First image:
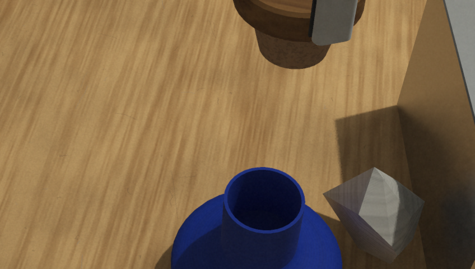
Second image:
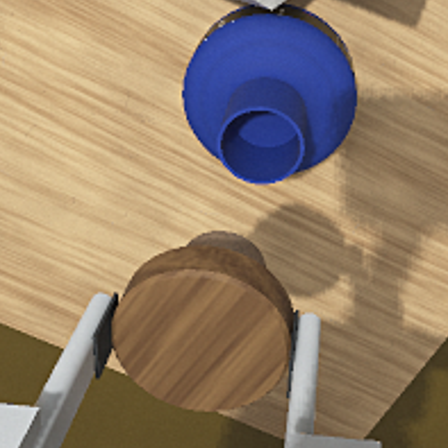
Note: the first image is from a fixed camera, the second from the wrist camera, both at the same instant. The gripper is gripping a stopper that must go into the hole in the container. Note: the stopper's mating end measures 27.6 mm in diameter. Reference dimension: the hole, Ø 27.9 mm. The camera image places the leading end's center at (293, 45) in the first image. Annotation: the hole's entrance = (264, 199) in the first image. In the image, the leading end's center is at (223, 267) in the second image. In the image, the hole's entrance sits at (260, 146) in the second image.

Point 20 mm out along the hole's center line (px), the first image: (268, 166)
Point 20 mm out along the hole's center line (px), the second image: (255, 174)
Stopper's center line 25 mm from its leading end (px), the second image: (202, 337)
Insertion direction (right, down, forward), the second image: [0.02, -0.40, 0.92]
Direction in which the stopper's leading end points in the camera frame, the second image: [0.06, -0.40, 0.92]
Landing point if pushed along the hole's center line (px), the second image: (252, 134)
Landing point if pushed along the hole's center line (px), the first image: (272, 190)

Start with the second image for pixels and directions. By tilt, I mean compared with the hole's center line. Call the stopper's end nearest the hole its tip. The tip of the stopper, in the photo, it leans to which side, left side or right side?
right

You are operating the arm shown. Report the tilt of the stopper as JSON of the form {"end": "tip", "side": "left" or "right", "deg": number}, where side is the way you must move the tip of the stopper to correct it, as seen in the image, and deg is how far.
{"end": "tip", "side": "left", "deg": 2.3}

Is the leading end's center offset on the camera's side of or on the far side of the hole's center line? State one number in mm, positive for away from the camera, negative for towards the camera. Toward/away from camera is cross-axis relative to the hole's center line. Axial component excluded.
-3.9

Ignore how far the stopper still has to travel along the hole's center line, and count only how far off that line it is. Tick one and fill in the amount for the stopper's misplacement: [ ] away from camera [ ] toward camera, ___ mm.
Toward camera, 3.9 mm

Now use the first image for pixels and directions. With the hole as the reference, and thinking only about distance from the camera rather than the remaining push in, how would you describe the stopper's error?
Further from the camera than the target

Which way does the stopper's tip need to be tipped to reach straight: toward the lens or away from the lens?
Away from the lens, by 2.1°.

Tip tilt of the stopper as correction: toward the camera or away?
As correction, the tip should be tilted 2.1° away from the camera.
